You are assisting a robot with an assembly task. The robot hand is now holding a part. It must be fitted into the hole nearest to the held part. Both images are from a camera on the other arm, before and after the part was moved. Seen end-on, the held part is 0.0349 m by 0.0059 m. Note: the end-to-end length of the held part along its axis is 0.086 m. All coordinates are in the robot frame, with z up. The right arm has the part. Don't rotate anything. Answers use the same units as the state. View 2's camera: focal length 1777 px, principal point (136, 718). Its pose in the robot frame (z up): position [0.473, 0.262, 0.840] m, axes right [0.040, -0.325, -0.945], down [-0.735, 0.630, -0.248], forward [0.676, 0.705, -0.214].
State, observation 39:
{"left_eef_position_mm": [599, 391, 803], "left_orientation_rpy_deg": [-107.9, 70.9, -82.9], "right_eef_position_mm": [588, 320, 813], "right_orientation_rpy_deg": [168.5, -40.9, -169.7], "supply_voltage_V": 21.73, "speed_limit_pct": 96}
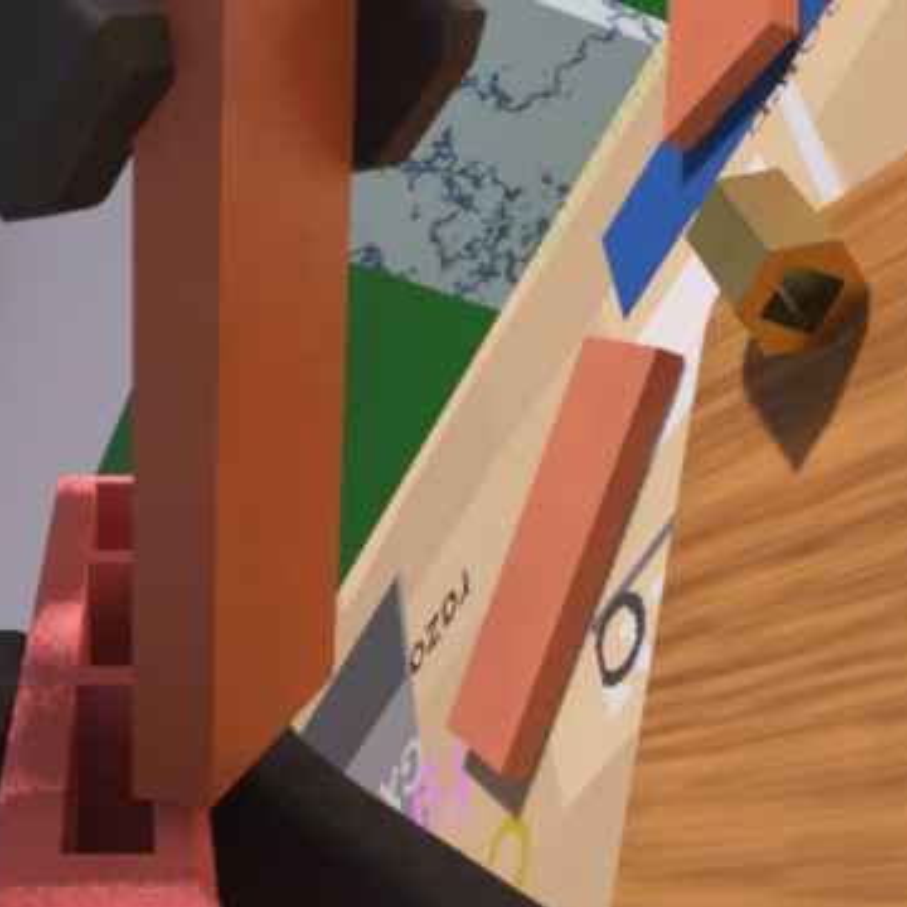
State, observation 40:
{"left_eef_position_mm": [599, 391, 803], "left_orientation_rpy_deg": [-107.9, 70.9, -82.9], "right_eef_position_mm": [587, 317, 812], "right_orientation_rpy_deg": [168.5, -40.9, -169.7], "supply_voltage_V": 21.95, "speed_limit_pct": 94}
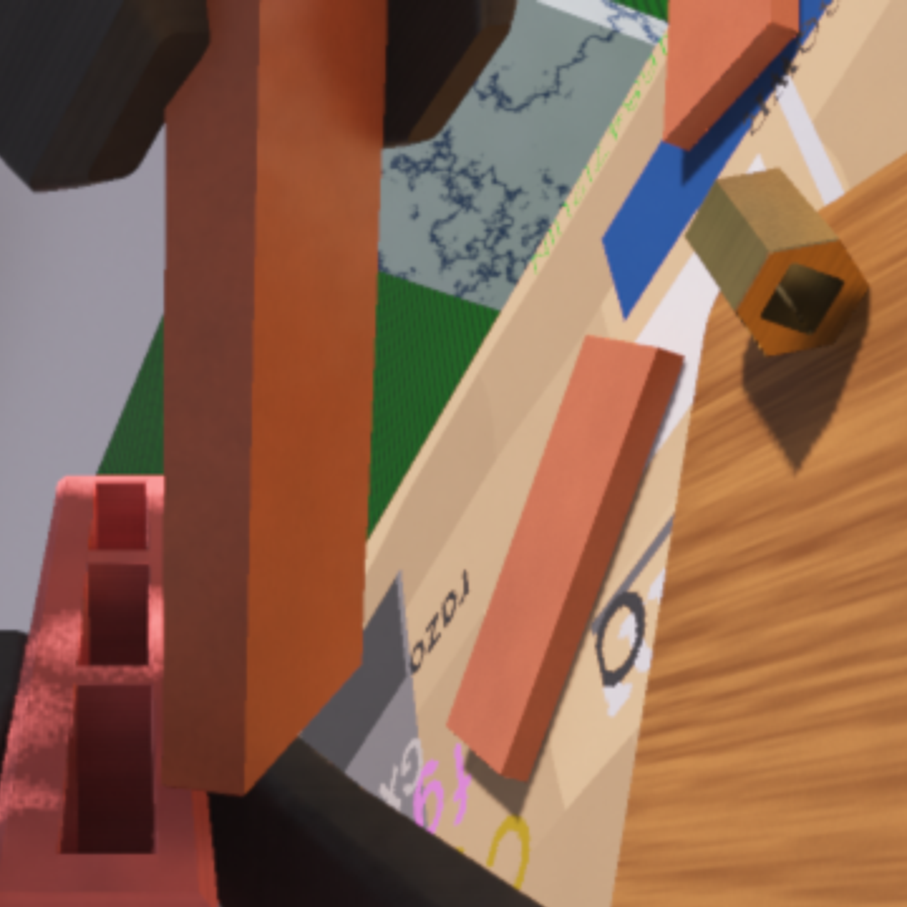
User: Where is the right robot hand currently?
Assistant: [587, 317, 812]
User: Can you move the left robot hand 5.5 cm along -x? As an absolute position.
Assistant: [544, 391, 803]
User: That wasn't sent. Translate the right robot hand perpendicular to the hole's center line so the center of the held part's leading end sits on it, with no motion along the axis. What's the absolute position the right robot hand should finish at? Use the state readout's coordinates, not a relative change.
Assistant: [586, 321, 824]
